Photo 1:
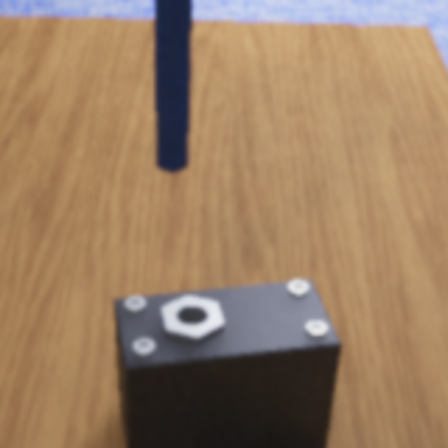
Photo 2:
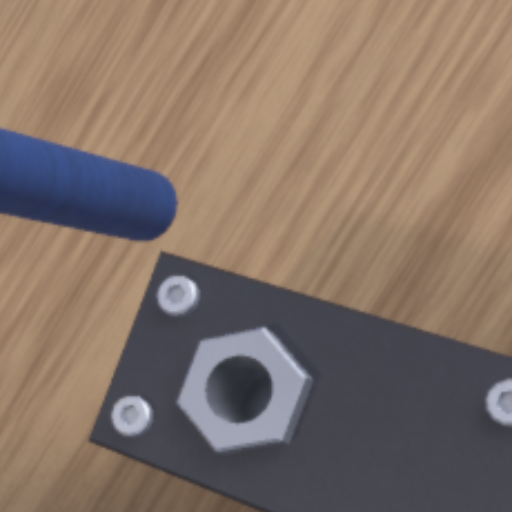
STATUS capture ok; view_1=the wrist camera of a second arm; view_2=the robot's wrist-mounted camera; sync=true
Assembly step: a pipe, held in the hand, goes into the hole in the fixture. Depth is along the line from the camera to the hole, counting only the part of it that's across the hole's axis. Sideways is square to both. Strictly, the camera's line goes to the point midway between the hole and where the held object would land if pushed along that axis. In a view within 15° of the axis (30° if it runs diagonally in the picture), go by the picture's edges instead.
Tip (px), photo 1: [171, 162]
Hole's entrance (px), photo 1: [192, 315]
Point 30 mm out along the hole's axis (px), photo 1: [193, 216]
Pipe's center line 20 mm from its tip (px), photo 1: [172, 92]
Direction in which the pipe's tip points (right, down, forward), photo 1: [-0.03, 0.66, 0.75]
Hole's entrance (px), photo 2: [238, 389]
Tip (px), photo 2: [143, 205]
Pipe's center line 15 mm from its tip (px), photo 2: [77, 189]
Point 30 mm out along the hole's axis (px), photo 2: [144, 345]
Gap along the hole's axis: 36.8 mm
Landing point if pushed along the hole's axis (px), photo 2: [258, 278]
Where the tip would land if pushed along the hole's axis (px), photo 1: [172, 283]
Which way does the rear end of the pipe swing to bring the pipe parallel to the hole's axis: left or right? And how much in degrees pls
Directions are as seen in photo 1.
1 deg left
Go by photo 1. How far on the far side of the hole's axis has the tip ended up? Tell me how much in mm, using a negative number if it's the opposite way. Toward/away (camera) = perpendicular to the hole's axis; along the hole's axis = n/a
+14.0
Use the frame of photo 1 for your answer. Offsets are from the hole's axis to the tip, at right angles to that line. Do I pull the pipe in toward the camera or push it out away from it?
Pull it in toward the camera, 14.0 mm.
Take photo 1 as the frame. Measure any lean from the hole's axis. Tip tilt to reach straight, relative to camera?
9° toward the camera.
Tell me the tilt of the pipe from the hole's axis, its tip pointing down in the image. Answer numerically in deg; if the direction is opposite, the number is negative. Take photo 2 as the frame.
-9
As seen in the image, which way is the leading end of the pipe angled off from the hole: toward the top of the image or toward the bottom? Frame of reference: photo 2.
top
